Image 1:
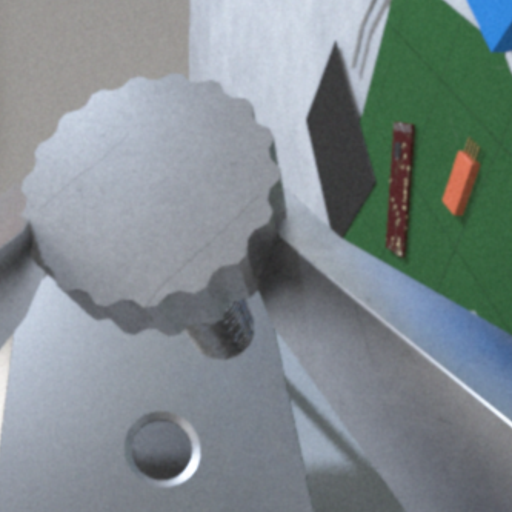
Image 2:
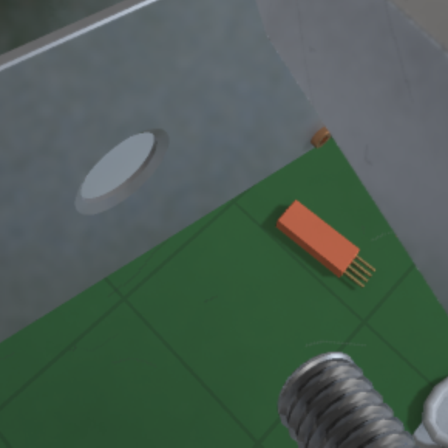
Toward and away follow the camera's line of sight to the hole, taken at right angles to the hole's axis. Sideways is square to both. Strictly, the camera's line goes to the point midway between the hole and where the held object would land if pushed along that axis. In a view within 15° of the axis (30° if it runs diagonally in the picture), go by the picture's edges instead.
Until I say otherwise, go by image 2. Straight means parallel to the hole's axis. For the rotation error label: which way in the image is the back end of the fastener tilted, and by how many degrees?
Left, 4°
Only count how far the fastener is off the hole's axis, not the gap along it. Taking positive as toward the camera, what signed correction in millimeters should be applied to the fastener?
+17.3 mm
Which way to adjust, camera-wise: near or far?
Near.
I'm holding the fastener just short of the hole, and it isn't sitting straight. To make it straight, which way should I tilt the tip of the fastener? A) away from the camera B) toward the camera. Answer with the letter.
B
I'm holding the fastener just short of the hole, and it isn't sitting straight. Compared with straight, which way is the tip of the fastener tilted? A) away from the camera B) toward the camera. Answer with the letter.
A
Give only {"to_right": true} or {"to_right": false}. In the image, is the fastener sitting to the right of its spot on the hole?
{"to_right": true}
